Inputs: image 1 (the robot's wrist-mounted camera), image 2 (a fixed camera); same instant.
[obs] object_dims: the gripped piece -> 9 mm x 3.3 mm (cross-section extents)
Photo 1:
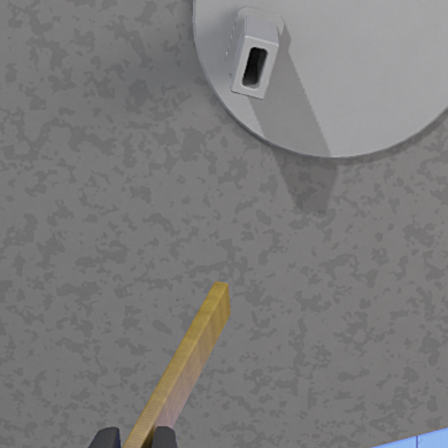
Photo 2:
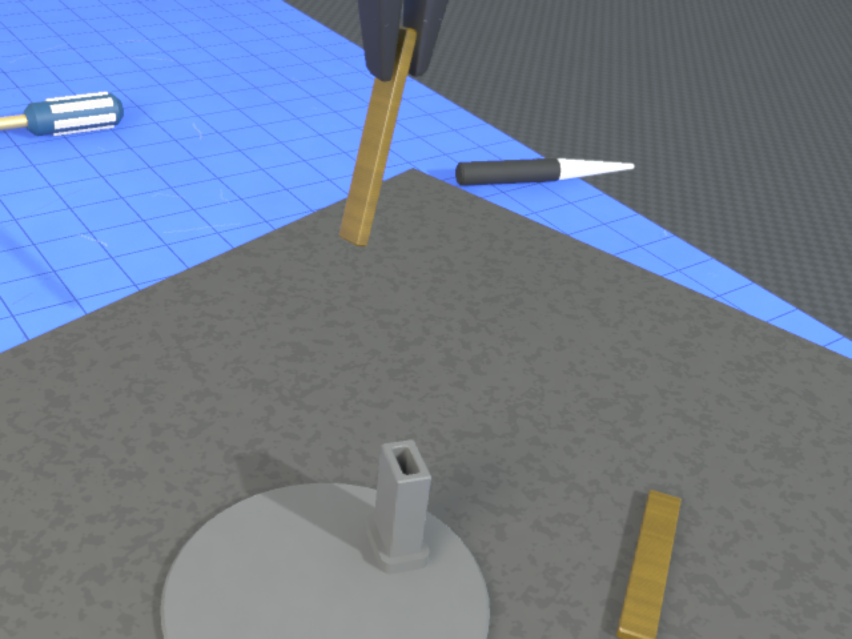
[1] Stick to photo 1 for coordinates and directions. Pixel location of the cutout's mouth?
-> (254, 68)
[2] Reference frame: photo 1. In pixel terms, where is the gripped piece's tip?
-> (223, 296)
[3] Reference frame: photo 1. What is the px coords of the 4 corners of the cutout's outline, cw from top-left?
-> (251, 46), (268, 50), (257, 90), (240, 85)
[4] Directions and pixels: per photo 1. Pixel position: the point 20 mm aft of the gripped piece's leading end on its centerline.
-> (190, 358)
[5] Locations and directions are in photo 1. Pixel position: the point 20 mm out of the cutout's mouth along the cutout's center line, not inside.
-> (254, 91)
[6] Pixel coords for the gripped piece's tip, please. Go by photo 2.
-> (352, 242)
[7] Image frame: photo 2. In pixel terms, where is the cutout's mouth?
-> (405, 459)
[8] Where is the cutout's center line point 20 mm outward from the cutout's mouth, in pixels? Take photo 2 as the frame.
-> (413, 393)
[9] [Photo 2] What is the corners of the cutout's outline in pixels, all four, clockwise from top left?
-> (391, 447), (408, 445), (420, 472), (403, 474)
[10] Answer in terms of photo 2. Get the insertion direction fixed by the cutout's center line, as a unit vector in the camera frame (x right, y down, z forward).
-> [-0.10, 0.83, 0.55]
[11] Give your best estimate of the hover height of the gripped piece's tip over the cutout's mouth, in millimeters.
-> 36.4
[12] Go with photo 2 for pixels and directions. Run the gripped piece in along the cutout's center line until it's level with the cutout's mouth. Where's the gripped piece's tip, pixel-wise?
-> (344, 360)
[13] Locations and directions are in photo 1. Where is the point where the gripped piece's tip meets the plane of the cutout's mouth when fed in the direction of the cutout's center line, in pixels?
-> (227, 227)
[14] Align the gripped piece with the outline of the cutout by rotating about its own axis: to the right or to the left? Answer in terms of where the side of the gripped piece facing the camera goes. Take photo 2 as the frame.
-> left
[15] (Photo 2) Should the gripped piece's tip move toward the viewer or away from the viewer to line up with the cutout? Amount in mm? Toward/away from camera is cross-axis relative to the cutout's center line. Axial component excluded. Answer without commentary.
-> 37.9 mm toward
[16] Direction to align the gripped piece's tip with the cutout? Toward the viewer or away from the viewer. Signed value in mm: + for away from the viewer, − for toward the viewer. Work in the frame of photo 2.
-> -37.9
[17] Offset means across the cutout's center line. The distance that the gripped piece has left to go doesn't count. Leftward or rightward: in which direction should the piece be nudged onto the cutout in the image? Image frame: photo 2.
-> Rightward
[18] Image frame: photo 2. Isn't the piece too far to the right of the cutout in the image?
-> No
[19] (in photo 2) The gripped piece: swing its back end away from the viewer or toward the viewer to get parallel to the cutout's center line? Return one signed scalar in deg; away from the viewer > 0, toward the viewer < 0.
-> -19.3
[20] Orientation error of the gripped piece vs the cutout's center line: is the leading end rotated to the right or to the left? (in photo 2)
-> left
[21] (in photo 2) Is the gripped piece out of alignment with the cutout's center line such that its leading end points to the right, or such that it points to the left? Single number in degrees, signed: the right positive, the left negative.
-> -8.4
